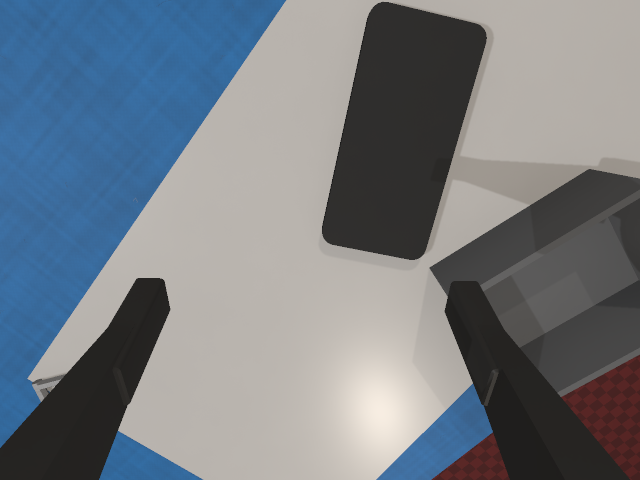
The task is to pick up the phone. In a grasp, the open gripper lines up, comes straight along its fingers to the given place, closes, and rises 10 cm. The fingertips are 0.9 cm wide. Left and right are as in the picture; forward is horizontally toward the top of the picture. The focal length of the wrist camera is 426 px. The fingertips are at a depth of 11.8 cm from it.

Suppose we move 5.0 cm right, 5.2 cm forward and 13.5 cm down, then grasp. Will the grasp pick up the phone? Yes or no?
No

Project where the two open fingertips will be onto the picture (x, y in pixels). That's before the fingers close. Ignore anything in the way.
(330, 106) and (470, 109)

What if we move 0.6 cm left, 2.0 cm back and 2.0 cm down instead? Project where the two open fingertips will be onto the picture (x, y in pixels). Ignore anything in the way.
(176, 326) and (407, 328)

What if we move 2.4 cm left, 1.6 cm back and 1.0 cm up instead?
(69, 367) and (362, 368)
